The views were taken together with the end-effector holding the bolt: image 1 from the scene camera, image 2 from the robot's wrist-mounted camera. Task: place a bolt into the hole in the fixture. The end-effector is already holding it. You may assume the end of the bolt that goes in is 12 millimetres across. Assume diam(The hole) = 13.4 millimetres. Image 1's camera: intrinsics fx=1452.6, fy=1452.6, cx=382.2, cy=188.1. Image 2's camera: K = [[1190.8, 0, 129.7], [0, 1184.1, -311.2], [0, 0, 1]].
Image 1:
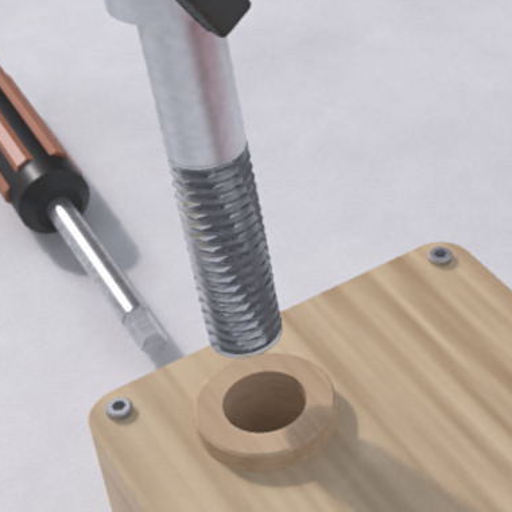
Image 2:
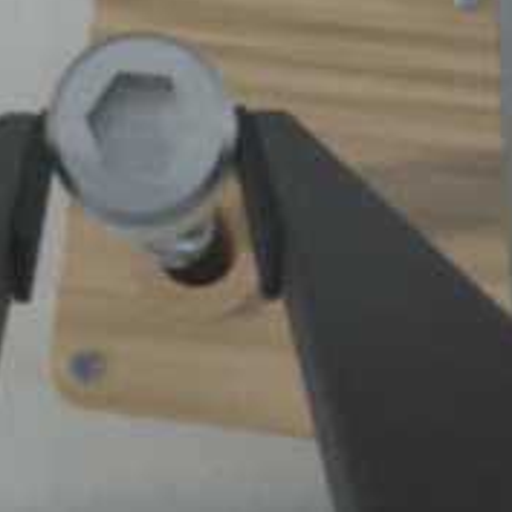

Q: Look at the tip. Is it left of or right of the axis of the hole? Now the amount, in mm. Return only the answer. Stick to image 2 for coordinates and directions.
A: left, 3.9 mm

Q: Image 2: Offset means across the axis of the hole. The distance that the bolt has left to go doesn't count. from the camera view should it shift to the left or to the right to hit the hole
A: to the right

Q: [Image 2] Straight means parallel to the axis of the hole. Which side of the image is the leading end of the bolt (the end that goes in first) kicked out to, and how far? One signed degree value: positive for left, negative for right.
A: -4°

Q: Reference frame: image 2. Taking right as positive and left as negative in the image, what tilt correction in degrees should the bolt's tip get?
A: -4°

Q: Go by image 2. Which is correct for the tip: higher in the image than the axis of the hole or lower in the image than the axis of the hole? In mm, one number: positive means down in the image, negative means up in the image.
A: -0.7
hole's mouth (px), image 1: (264, 401)
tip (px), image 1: (246, 335)
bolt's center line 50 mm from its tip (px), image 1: (187, 56)
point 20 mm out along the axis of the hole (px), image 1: (250, 308)
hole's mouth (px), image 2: (196, 240)
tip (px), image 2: (173, 224)
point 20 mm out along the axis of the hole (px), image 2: (202, 221)
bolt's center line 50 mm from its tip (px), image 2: (152, 162)
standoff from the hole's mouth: 11.1 mm
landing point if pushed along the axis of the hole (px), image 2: (171, 234)
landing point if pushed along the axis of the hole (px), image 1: (254, 386)
